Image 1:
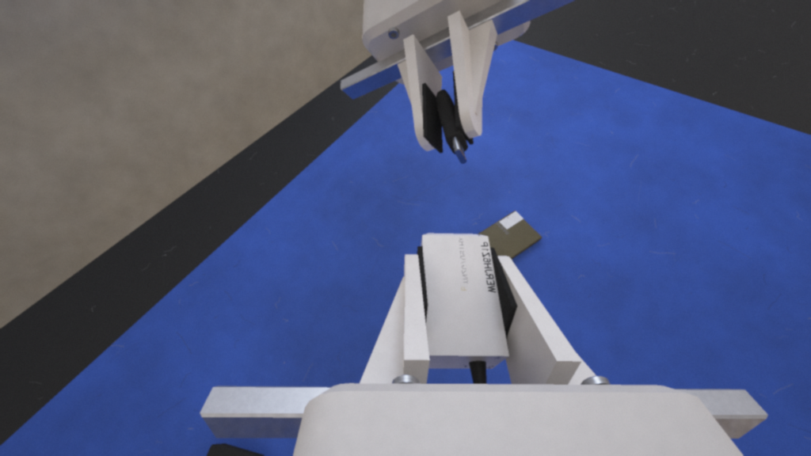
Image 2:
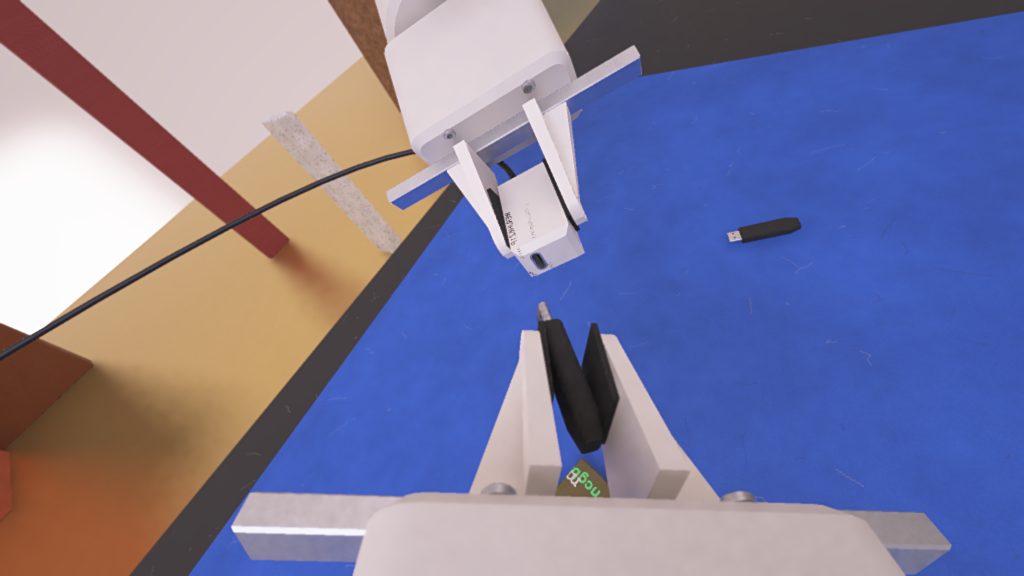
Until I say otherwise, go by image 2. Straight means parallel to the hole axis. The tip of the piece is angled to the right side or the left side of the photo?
It is angled to the left side.
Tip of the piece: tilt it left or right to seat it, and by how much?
Right by 6°
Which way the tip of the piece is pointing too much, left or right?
It points too much to the left.
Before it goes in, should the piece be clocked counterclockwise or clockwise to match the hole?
counterclockwise
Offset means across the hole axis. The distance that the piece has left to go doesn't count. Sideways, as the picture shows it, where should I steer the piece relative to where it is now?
Further right
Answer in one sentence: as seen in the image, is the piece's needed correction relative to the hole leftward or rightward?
Its needed correction is rightward.
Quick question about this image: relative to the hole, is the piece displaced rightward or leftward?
It's displaced leftward.
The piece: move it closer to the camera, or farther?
Farther
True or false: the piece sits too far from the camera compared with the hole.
False
